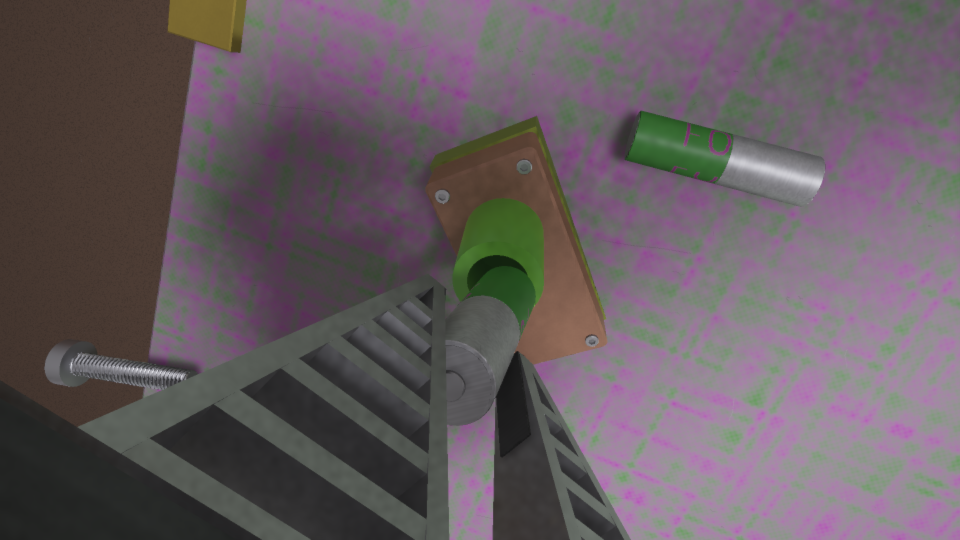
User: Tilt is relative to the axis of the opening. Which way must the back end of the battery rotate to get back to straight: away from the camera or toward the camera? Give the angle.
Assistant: Away from the camera, 15°

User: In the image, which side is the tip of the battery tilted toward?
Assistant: Right

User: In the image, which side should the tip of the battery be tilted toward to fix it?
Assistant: Left

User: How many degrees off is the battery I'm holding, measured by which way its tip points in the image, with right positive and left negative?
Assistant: 8°

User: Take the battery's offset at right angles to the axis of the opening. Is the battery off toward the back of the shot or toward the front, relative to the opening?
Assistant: Toward the back

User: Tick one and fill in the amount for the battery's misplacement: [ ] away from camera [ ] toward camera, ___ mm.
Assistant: Away from camera, 2 mm

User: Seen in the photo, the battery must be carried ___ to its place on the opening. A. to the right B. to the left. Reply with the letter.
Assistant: B

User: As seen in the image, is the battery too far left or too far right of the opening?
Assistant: Too far right
